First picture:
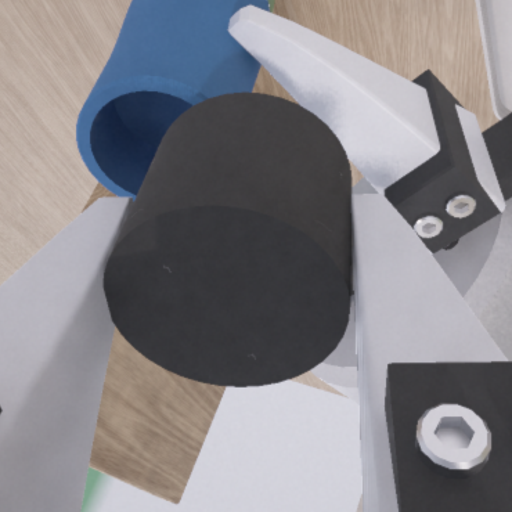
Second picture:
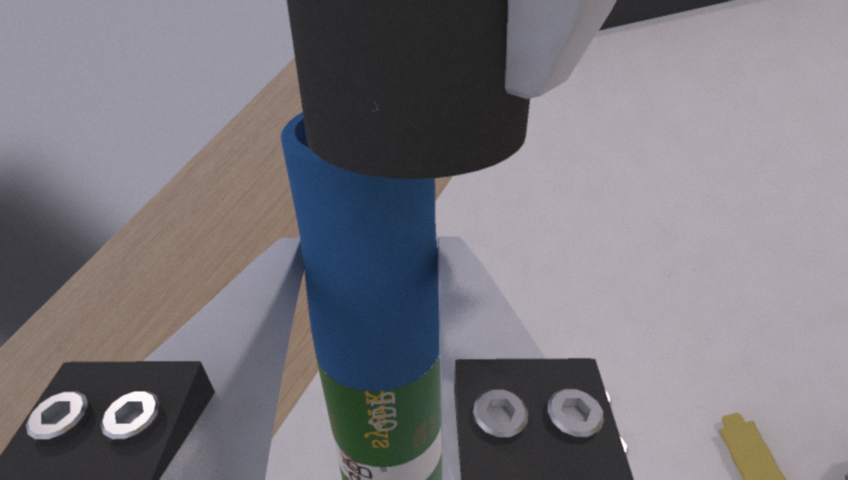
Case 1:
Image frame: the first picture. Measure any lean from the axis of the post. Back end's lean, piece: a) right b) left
b
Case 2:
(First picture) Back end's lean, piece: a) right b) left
b
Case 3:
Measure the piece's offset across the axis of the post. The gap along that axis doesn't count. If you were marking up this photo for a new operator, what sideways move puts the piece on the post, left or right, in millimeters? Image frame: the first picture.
Left, 17 mm
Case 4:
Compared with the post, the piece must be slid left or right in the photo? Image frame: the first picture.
Left
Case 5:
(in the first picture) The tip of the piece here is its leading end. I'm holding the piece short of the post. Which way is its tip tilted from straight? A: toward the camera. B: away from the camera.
B
